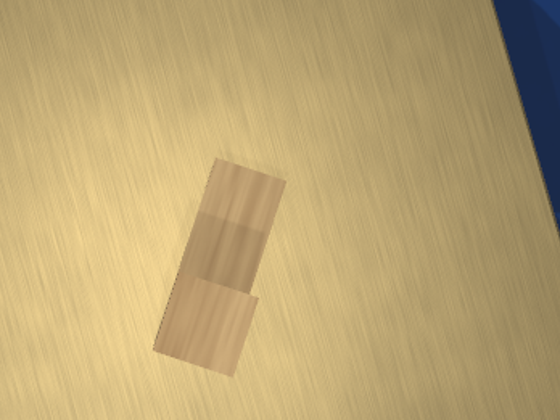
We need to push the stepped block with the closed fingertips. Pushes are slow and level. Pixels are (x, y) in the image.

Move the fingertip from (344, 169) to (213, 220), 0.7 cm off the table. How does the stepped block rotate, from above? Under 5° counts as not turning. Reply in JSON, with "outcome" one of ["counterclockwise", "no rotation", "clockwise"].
{"outcome": "counterclockwise"}

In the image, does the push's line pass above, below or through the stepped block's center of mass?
Above it

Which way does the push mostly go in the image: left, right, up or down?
left
